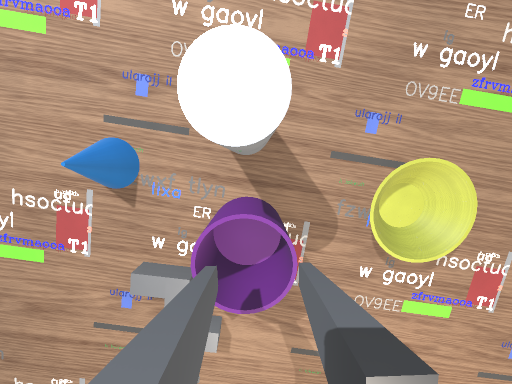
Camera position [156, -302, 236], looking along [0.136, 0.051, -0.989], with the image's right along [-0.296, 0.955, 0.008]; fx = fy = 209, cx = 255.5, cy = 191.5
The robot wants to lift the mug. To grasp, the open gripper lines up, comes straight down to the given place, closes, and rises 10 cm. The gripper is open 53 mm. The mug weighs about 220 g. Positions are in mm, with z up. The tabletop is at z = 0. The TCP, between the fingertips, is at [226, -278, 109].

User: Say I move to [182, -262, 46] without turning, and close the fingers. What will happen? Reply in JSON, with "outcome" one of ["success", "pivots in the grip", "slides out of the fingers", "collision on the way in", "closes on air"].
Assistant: {"outcome": "collision on the way in"}

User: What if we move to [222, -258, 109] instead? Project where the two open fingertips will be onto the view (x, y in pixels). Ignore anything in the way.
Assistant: [248, 279] and [329, 276]

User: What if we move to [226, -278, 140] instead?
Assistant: [207, 310] and [310, 306]

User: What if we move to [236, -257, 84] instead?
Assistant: [245, 278] and [313, 276]

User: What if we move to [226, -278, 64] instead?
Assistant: [226, 248] and [287, 246]
